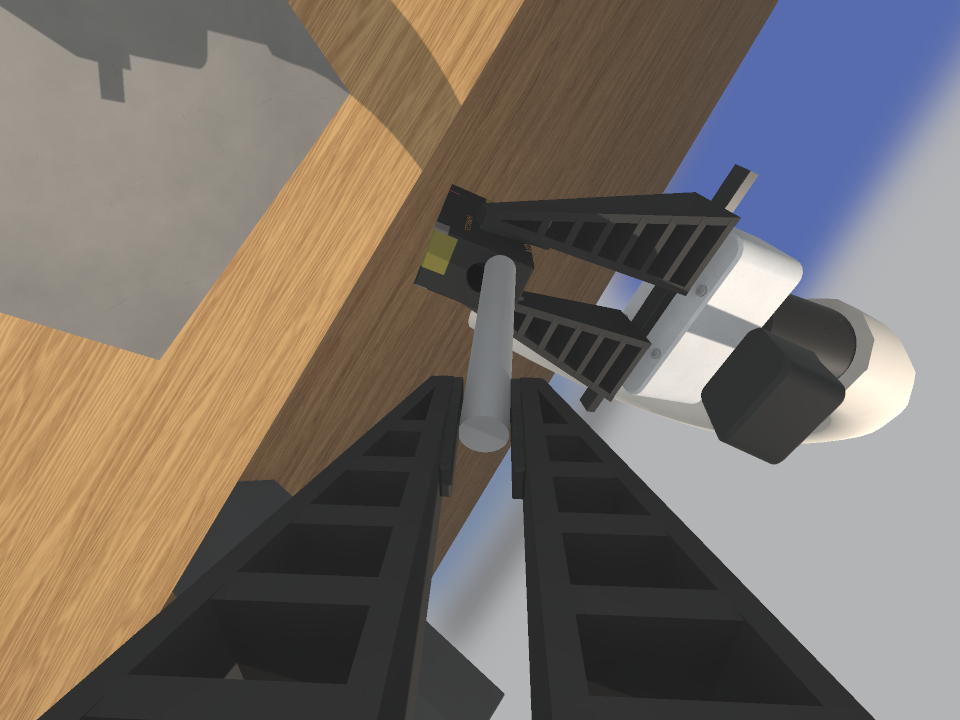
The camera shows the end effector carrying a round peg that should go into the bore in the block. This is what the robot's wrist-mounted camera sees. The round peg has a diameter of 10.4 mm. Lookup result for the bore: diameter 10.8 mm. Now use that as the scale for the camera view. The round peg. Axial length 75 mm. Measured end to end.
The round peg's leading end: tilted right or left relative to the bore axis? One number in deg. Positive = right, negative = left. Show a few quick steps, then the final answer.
Leading end at [500, 269]
50 mm back along its center line: [490, 360]
If it were straight, that would be at [500, 345]
The difference has a component of 8.7 px left
At about 4.13 px/mm, that's 8.7 / 4.13 = 2.1 mm
Its tail end leans asin(2.1 / 50) = 2° that way, so its leading end points right
So: 2

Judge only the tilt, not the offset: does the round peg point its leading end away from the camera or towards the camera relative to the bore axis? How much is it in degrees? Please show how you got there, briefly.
Leading end at [500, 269]
50 mm back along its center line: [490, 360]
If it were straight, that would be at [500, 345]
The difference has a component of 15.7 px away from the camera
At about 3.55 px/mm, that's 15.7 / 3.55 = 4.4 mm
Its tail end leans asin(4.4 / 50) = 5° that way, so its leading end points towards the camera
So: towards, 5 degrees

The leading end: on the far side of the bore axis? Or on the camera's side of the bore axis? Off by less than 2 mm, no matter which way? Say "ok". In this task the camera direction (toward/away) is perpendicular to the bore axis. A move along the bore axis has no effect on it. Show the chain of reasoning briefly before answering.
Leading end at [500, 269], bore at [481, 277]
Gap along the axis ≈ 0.6 mm
Pushed straight in, it lands at [500, 269]
Its miss has a component of 9.4 px towards the camera
Scale that way ≈ 2.85 px/mm
Offset = 9.4 / 2.85 = 3.3 mm
So: camera's side

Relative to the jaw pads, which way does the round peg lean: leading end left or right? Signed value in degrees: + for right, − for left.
2
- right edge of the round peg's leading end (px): [515, 270]
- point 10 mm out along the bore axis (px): [480, 289]
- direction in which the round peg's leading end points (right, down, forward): [0.08, -0.60, 0.80]
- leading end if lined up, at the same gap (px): [481, 278]
